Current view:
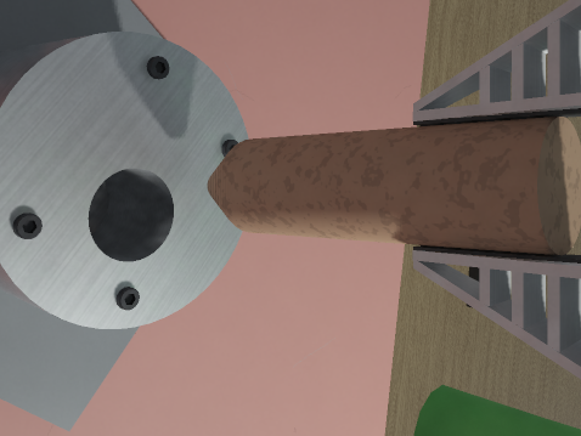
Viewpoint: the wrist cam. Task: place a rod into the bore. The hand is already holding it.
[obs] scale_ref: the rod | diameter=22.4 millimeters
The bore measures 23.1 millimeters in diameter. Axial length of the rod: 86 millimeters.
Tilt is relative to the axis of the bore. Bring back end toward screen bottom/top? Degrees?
Toward screen bottom, 4°
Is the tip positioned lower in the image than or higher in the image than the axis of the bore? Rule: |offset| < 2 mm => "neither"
higher
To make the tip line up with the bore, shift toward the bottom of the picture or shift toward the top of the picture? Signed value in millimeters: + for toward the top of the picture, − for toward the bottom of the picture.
-10
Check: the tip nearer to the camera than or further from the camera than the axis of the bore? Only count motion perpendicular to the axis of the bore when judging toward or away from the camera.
further
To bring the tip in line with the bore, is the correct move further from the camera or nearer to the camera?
nearer
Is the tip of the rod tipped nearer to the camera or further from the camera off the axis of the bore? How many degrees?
0°
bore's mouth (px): (133, 215)
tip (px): (218, 185)
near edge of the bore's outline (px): (89, 209)
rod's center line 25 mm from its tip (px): (290, 185)
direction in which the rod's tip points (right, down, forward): [-0.77, 0.00, 0.64]
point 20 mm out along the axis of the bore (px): (182, 224)
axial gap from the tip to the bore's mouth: 12 mm
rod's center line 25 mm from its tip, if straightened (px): (288, 194)
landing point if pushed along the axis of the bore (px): (190, 182)
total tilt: 4°
